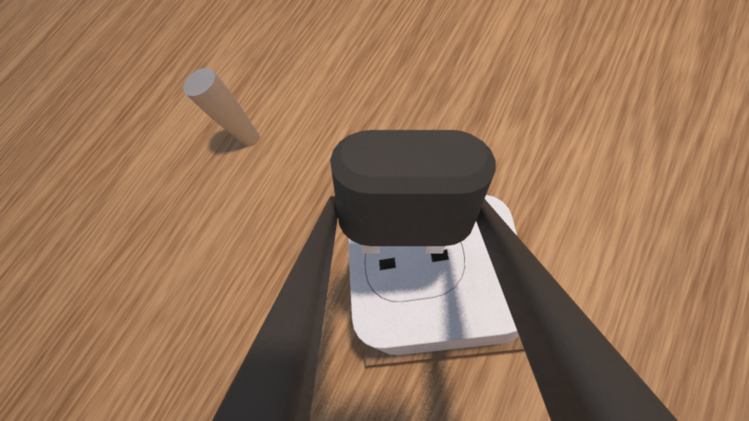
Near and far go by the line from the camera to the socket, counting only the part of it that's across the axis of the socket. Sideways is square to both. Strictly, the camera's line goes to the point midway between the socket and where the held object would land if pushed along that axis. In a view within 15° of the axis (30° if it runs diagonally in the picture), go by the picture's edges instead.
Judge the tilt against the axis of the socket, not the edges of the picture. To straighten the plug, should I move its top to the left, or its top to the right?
Top to the left

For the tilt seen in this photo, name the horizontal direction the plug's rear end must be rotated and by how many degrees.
Left, 17°

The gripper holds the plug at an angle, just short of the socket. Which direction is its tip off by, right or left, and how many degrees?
Left, 17 degrees

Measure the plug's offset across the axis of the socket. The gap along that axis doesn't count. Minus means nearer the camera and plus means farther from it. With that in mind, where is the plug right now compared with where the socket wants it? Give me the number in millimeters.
-3.5 mm

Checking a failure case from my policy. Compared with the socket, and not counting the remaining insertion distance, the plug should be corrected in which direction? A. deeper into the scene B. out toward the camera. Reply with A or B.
A

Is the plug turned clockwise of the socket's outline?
Yes.

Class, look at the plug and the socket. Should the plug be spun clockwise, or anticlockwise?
anticlockwise

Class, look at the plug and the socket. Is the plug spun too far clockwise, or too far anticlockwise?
clockwise

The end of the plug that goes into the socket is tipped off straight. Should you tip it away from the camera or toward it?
away

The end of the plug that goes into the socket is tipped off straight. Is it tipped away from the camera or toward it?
toward

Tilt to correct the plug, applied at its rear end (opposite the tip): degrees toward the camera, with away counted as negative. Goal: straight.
2°
